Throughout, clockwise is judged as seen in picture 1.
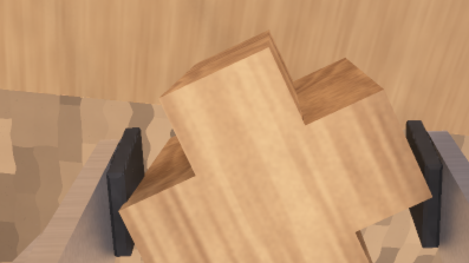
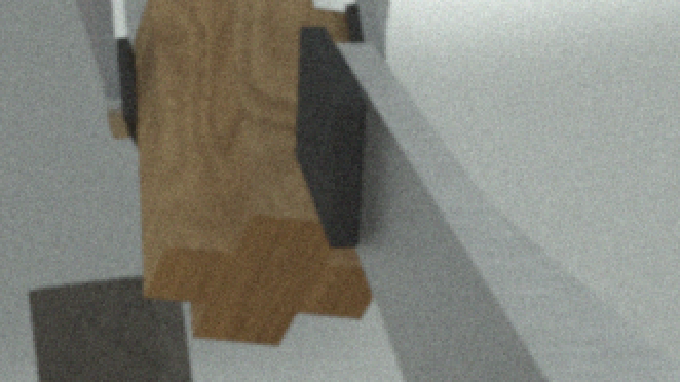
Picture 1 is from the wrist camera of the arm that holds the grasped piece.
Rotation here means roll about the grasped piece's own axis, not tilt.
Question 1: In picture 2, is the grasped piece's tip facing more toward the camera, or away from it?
Toward
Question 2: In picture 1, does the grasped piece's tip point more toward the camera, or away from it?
Away
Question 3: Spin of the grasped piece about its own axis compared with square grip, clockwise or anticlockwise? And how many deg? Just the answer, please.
23° anticlockwise
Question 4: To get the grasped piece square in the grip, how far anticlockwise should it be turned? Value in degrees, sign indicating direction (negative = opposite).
-23
